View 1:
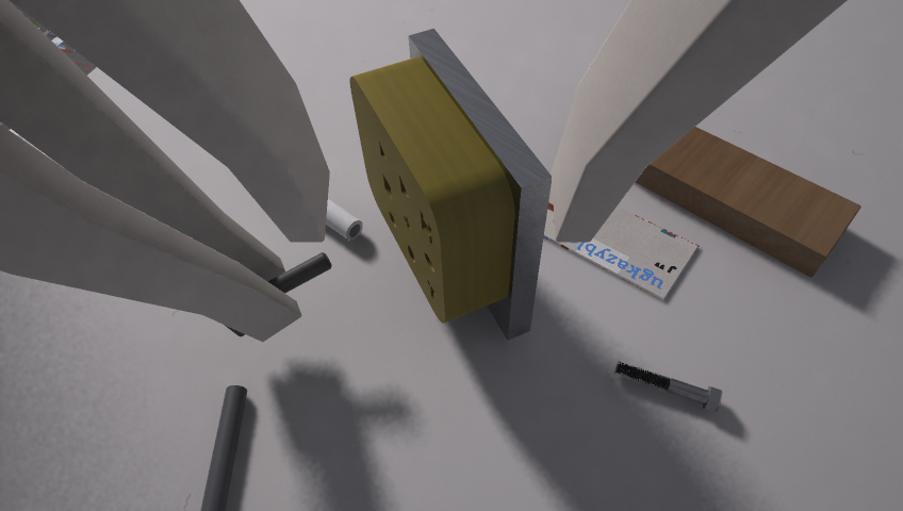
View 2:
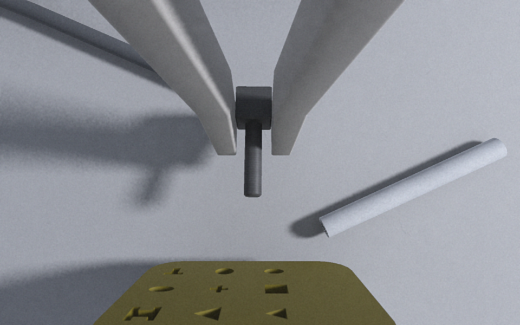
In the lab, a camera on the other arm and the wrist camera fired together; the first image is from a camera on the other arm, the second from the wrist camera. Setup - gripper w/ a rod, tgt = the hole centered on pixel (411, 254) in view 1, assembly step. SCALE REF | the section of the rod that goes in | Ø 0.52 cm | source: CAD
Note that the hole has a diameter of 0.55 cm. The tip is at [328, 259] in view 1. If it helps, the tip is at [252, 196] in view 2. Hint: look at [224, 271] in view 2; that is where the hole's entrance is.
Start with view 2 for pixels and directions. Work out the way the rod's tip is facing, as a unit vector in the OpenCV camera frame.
[-0.01, 0.97, -0.23]
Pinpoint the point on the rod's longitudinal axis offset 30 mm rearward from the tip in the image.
[254, 100]
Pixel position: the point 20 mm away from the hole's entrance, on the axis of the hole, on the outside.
[224, 203]
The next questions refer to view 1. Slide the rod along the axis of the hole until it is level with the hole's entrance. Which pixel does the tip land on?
[400, 233]
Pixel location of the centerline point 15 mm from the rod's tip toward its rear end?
[280, 285]
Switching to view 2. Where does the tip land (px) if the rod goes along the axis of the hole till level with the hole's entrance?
[252, 271]
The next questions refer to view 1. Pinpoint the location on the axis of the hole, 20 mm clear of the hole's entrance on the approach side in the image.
[344, 279]
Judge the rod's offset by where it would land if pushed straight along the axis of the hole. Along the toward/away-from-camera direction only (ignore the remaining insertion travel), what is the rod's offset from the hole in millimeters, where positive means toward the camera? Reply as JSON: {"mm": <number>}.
{"mm": -4.7}
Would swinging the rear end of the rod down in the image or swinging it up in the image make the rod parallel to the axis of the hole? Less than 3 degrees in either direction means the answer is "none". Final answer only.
up
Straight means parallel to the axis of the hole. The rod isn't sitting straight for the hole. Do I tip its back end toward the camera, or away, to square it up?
Toward
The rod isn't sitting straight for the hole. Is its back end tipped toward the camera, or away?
Away
